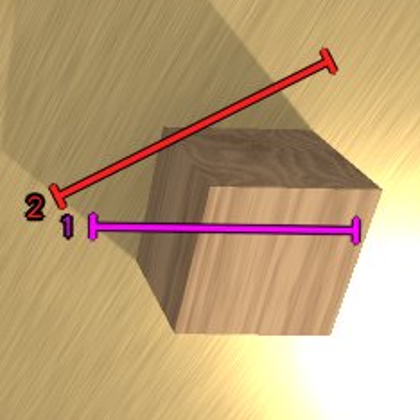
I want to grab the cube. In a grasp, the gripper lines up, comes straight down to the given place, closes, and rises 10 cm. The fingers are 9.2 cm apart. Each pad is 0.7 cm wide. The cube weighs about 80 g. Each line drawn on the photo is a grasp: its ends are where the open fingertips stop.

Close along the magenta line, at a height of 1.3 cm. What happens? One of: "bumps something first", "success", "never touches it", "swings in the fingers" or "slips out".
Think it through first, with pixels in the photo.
Open fingertips: (92, 226) and (356, 230)
Way in: clear.
The fingers overlap it by 3.8 cm from their tips.
Width at the pads: 5.0 cm
Once gripped, the pads press on it head-on.
Weight: about 80 g
Center of mass: (245, 229), 0.6 cm horizontally from the middle of where it's gripped
The pads can hold that.
Answer: success
